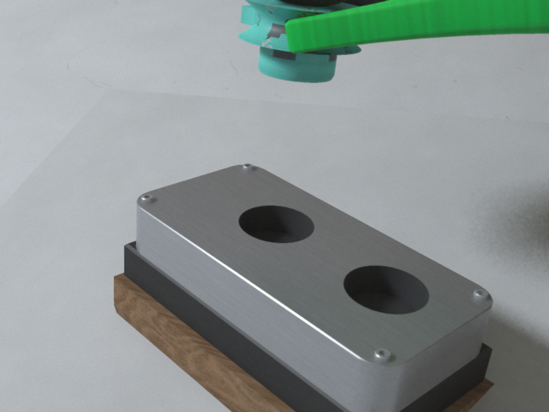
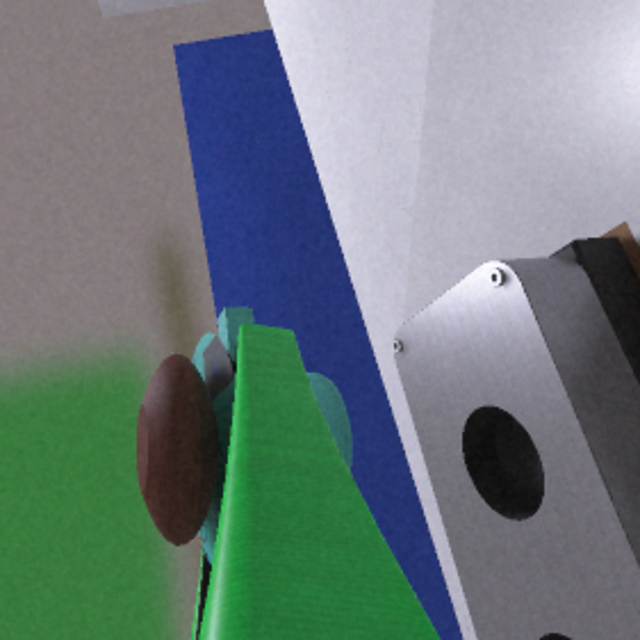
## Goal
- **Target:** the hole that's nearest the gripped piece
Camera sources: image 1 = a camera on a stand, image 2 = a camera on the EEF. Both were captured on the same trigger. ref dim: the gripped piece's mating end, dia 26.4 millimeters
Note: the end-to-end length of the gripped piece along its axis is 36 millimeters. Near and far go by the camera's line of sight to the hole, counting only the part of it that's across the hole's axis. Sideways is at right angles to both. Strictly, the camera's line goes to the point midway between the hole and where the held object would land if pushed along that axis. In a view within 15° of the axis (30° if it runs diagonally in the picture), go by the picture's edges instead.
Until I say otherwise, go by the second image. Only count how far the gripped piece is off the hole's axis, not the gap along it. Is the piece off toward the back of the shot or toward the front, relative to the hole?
Toward the front
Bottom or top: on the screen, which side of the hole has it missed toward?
top
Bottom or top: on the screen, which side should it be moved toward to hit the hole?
bottom
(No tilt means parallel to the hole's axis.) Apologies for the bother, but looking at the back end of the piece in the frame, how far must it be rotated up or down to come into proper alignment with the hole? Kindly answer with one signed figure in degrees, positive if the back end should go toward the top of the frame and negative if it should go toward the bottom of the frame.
-4.4°
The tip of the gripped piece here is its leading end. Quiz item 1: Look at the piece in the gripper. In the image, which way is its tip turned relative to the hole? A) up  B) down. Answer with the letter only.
B
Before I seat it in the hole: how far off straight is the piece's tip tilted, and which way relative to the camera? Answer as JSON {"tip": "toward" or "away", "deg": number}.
{"tip": "away", "deg": 5.0}
